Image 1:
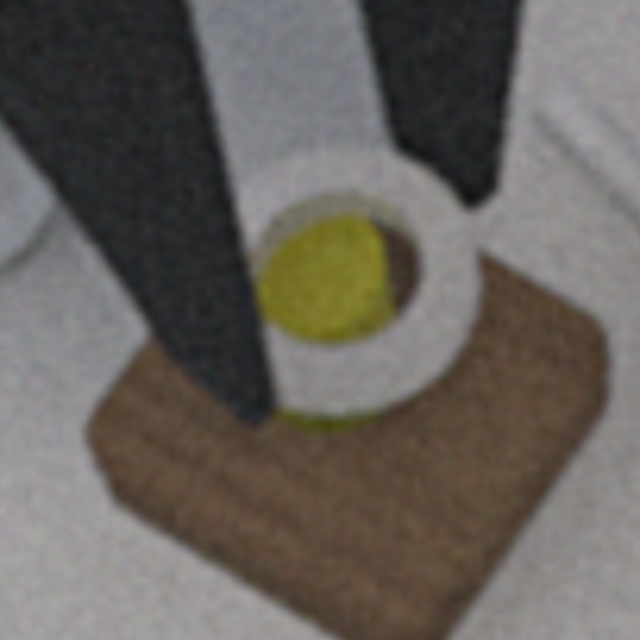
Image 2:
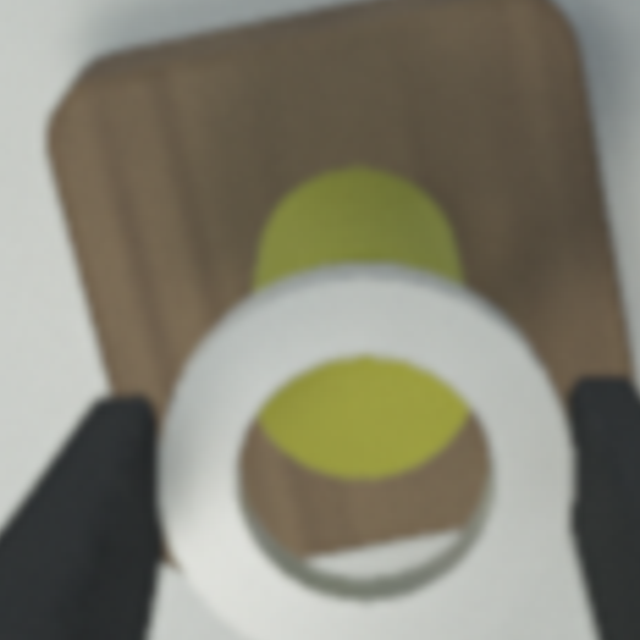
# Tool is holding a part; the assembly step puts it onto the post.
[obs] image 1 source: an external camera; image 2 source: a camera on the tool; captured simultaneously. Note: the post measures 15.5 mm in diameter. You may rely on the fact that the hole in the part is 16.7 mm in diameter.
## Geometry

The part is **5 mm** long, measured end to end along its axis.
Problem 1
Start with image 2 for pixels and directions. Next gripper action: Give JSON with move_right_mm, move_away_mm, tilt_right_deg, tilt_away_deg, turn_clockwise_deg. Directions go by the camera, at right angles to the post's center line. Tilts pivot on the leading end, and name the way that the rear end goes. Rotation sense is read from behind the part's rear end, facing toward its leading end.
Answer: {"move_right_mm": 0.1, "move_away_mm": -5.4, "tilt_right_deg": 0, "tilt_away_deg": 4, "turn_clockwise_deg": 0}
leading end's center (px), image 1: (343, 290)
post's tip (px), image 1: (304, 265)
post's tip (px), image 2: (361, 369)
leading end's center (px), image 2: (364, 457)
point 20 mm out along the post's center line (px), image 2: (366, 489)
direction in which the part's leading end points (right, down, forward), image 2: [-0.01, -0.25, 0.97]
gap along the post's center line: 2.0 mm
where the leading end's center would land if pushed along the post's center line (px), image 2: (364, 446)
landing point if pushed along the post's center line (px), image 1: (344, 299)
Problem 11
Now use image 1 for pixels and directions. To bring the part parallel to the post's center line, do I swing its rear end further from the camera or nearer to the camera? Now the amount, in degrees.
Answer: nearer, 3.1°
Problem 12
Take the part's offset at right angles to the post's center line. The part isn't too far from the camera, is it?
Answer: No, it isn't.
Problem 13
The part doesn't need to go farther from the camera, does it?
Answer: Yes, it does.
